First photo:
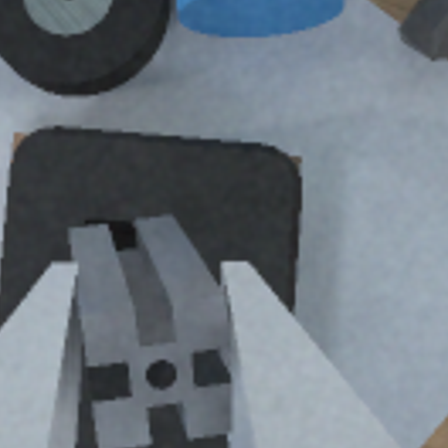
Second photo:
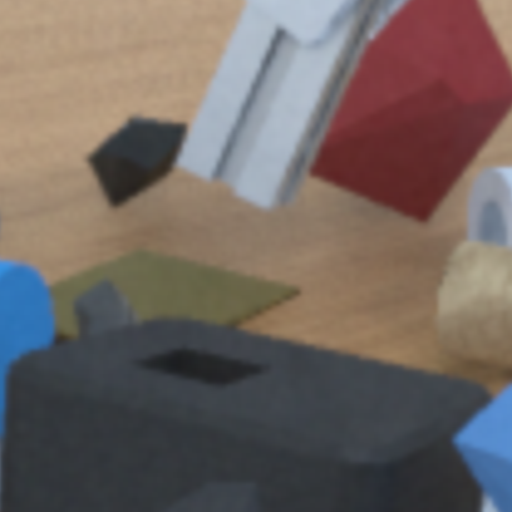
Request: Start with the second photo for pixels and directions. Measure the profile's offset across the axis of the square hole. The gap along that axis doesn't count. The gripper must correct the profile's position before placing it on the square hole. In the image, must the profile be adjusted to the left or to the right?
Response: To the left
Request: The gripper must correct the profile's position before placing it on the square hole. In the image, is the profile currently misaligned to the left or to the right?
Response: To the right
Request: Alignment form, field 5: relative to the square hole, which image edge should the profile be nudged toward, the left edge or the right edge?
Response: Left edge
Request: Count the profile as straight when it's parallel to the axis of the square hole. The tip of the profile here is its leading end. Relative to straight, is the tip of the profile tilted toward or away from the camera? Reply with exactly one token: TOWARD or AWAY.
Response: AWAY
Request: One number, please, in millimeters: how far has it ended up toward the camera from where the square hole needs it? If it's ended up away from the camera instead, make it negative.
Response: +1.3 mm
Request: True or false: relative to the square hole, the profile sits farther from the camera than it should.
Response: False
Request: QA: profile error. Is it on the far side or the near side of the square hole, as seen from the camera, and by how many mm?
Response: Near side, 1.3 mm
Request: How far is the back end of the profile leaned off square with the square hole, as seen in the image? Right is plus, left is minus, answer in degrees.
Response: 18°
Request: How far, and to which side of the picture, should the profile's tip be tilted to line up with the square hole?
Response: 18° to the right
